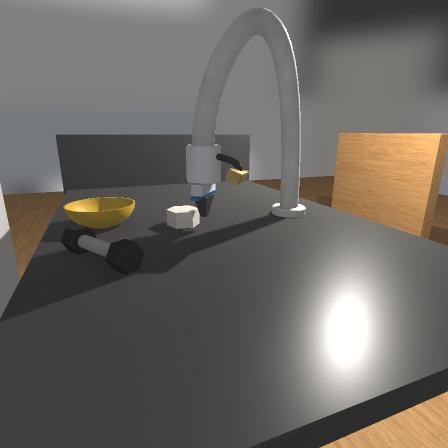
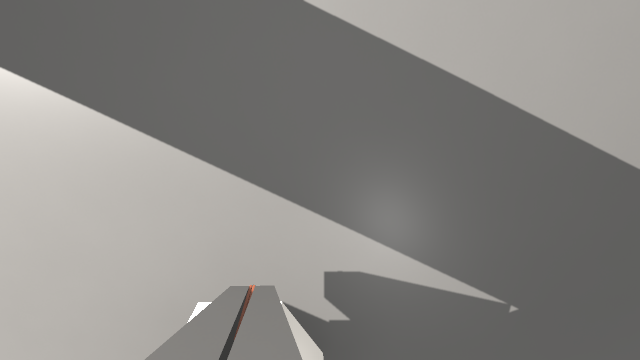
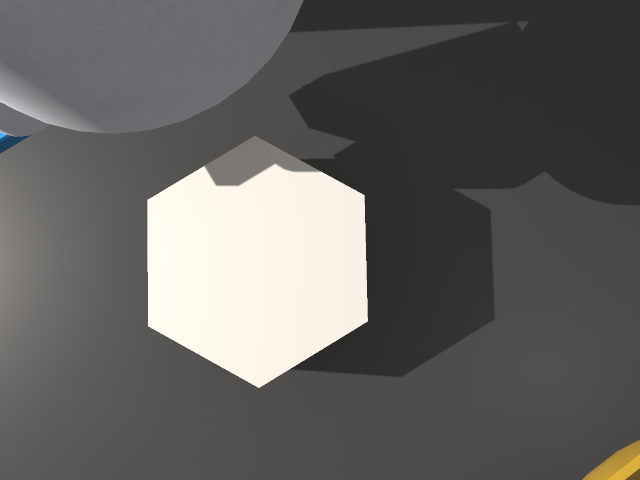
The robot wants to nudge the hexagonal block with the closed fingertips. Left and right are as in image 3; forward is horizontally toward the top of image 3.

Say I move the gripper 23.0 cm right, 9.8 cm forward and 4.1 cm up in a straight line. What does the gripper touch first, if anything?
Nothing
